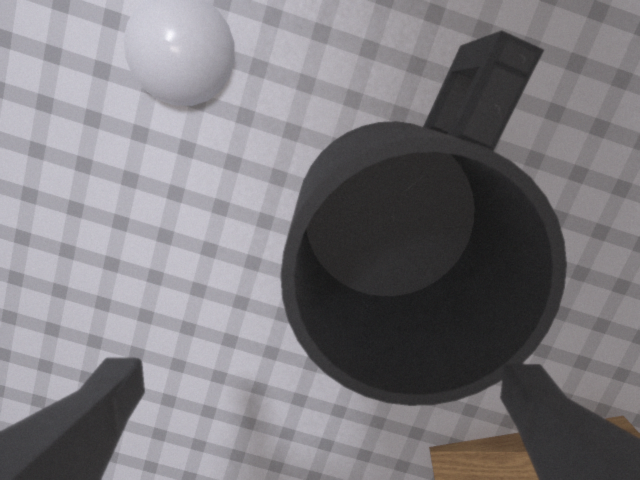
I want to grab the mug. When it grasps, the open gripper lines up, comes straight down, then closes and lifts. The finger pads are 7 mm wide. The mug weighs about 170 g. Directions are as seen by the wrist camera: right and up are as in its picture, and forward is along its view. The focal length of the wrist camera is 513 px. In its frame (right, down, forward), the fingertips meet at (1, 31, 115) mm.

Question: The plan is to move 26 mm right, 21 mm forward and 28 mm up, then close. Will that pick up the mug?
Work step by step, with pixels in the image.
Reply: Open fingertips: (269, 249) and (572, 253)
Their height above the table: 68 mm
Way in: clear.
The fingers overlap it by 7 mm from their tips.
Width at the pads: 71 mm
Once gripped, the pads press on it head-on.
Weight: about 170 g
Center of mass: (407, 220), 2 mm horizontally from the middle of where it's gripped
The pads can hold that.
Answer: Yes

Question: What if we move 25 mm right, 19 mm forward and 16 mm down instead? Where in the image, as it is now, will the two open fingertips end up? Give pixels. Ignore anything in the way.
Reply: (264, 417) and (570, 422)

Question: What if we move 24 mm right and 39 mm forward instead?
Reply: (269, 342) and (536, 346)

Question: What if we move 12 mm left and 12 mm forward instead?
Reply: (112, 363) and (435, 368)

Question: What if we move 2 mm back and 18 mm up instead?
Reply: (141, 294) and (503, 300)
